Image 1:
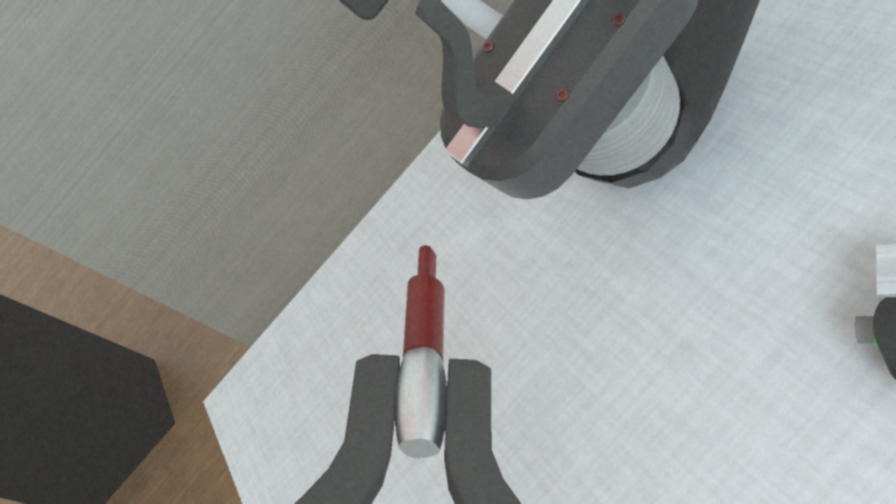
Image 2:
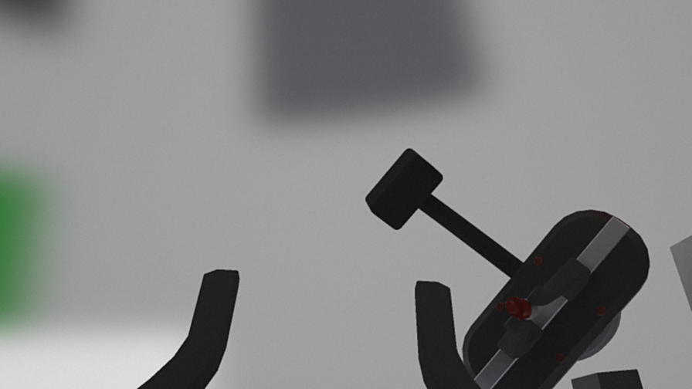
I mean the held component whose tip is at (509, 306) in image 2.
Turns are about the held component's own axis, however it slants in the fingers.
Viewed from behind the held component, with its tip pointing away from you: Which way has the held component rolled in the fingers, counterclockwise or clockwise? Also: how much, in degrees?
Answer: counterclockwise, 26°
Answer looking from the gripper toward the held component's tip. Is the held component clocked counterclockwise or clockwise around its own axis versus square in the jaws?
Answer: counterclockwise
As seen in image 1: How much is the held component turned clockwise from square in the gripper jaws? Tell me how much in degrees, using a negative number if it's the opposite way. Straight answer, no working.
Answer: -26
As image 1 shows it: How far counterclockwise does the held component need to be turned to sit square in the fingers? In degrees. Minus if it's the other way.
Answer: -26
